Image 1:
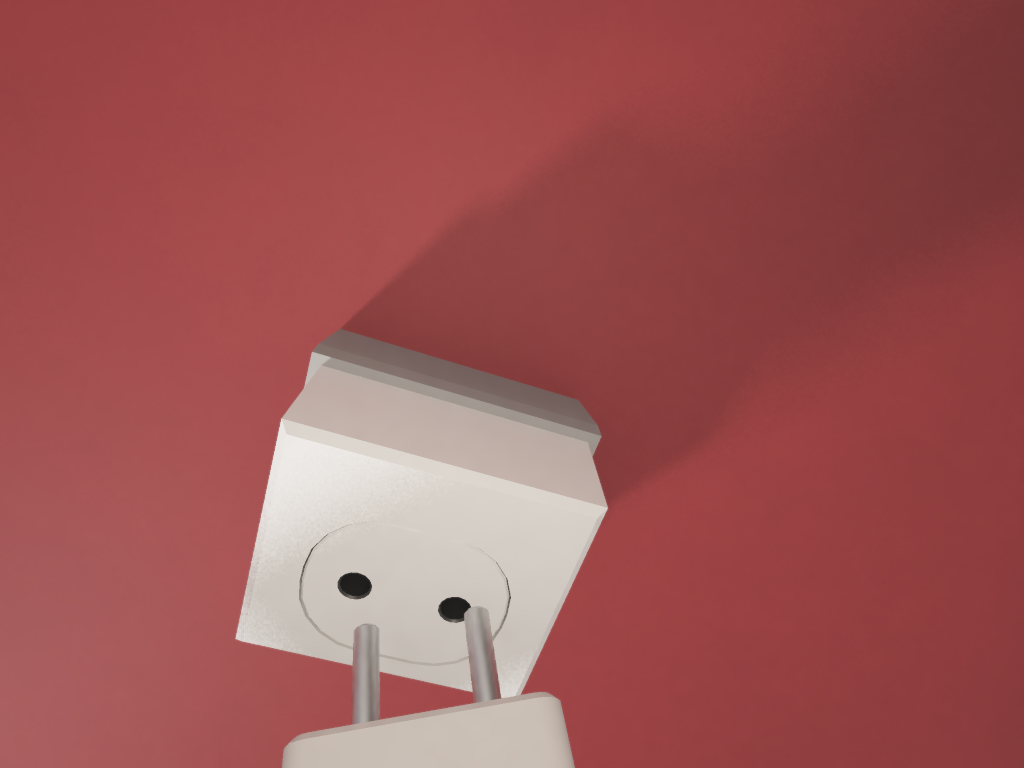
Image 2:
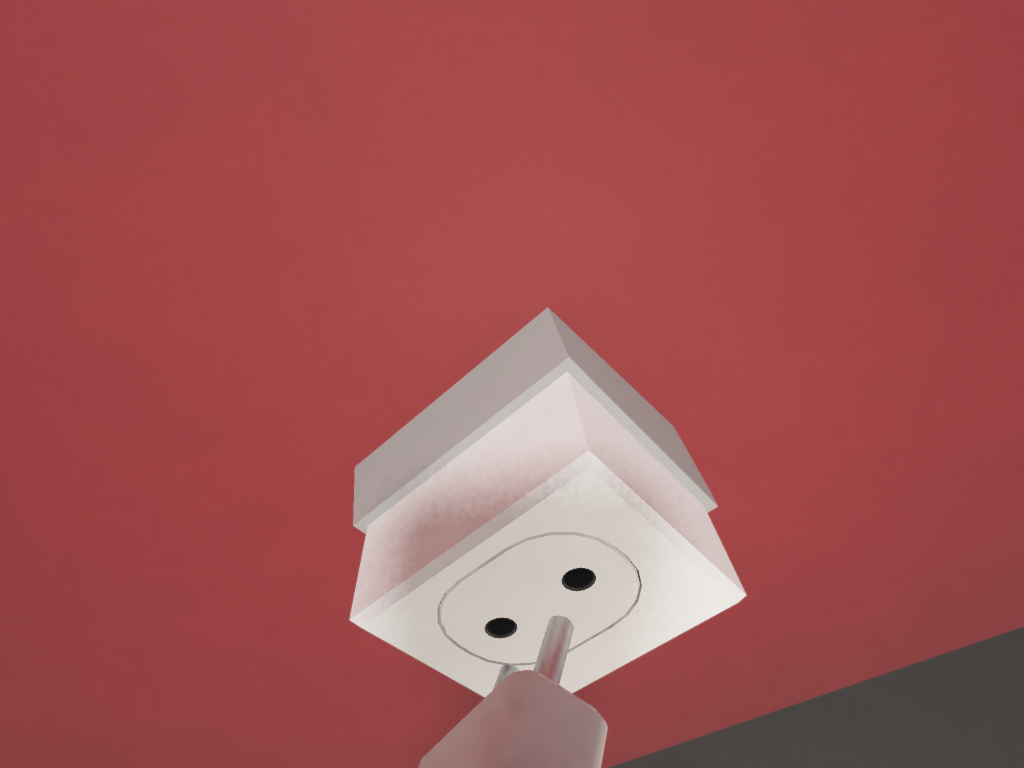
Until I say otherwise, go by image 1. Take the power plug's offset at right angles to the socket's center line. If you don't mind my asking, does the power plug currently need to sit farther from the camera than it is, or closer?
farther
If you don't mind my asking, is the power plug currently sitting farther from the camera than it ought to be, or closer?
closer
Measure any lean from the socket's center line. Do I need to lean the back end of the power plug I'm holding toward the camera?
Yes.
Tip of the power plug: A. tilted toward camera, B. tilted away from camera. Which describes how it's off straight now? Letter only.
A
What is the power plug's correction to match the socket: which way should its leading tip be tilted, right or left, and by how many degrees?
Right, 12 degrees
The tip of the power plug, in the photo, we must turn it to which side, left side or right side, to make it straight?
right
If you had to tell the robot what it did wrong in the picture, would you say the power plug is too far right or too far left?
I'd say it's too far right.
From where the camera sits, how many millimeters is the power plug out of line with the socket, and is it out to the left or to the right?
3.5 mm, to the right
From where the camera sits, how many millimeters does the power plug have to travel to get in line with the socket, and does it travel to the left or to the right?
3.5 mm, to the left
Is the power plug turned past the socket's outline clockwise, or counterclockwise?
counterclockwise
